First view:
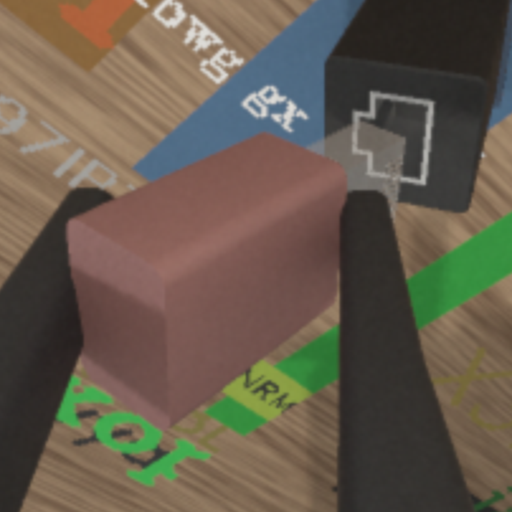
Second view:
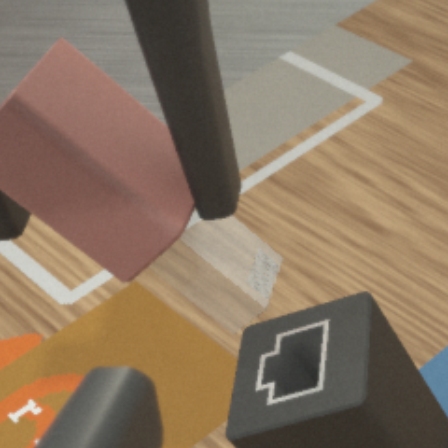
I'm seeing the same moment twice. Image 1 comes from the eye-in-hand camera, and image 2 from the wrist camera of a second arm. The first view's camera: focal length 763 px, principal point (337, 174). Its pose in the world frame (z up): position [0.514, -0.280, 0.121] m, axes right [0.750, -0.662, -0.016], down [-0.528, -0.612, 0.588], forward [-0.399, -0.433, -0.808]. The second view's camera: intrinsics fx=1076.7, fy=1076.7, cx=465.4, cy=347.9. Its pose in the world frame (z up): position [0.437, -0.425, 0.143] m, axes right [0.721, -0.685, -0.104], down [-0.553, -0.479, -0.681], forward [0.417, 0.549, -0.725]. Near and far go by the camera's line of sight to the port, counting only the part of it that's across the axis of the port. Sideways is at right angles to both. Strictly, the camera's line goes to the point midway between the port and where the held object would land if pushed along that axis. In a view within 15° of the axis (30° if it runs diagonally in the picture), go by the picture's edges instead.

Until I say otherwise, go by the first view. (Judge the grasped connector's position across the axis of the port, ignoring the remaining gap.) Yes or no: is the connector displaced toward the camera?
Yes
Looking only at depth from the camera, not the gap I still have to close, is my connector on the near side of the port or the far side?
It's on the near side.
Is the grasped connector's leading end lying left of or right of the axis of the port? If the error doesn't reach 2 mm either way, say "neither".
neither
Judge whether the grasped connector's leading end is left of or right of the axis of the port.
left
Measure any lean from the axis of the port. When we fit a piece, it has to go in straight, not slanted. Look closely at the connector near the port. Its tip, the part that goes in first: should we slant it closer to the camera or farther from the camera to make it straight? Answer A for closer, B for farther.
A
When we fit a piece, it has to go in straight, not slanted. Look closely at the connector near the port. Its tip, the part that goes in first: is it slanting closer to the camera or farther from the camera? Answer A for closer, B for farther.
B
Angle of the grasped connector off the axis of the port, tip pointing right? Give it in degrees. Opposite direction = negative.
23
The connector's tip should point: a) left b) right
a
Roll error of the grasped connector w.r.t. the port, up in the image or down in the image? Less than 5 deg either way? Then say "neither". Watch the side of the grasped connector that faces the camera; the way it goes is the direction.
neither
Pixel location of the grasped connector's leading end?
(378, 171)
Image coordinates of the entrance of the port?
(398, 139)
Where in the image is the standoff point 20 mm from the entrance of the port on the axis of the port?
(362, 231)
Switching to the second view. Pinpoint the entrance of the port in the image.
(299, 361)
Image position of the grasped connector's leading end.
(259, 296)
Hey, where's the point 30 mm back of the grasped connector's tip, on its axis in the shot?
(74, 145)
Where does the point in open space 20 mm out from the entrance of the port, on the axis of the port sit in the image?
(226, 263)
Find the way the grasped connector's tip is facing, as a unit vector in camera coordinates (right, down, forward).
[0.67, 0.59, 0.44]
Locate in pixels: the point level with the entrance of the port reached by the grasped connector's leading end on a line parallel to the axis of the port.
(298, 349)
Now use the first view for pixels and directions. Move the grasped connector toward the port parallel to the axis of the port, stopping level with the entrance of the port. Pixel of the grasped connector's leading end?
(397, 124)
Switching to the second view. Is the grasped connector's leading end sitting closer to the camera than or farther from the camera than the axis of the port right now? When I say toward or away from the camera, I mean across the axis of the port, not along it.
farther
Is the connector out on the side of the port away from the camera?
Yes
